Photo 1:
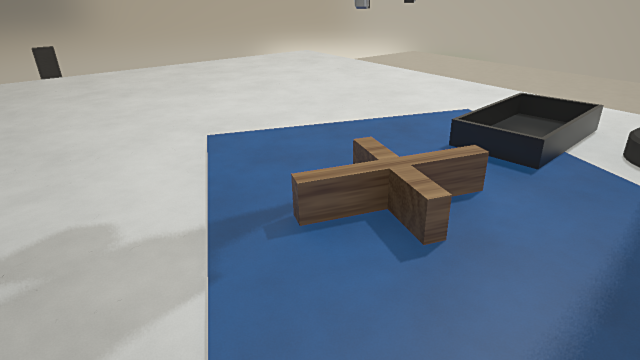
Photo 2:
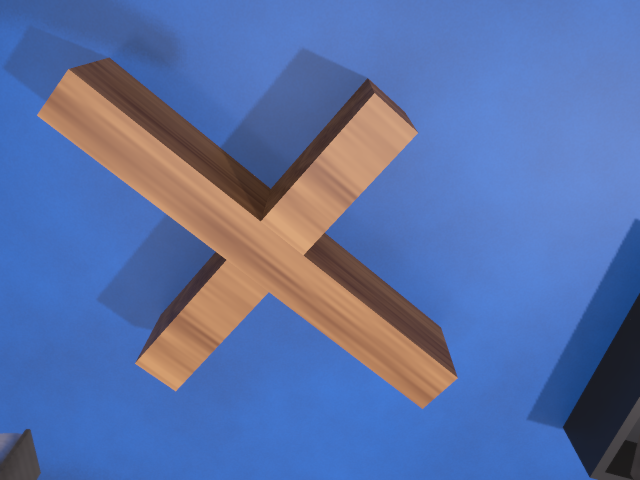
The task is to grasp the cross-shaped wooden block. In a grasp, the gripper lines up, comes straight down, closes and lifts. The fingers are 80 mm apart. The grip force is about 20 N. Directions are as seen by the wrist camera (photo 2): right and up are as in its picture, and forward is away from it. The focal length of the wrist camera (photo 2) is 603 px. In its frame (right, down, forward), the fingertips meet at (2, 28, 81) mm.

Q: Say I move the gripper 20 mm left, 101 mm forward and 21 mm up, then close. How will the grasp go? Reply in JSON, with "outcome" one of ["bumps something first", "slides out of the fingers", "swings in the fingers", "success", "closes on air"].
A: {"outcome": "closes on air"}
